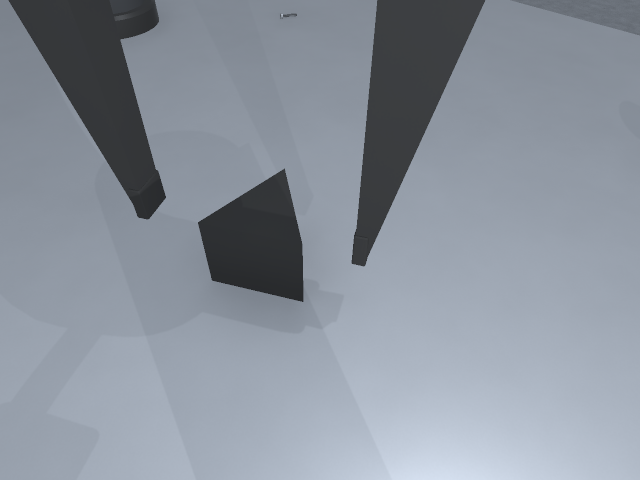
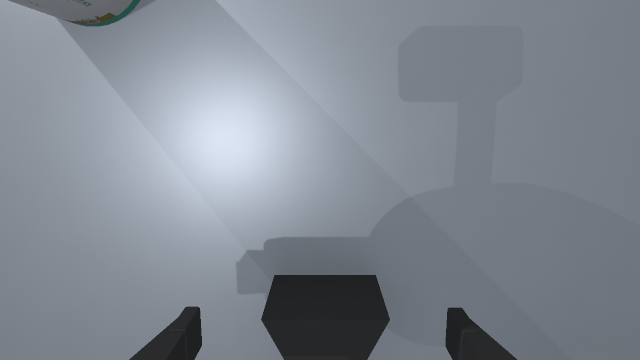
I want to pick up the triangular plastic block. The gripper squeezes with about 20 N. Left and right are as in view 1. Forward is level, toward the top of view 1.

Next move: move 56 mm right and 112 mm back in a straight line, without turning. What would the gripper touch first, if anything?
Nothing
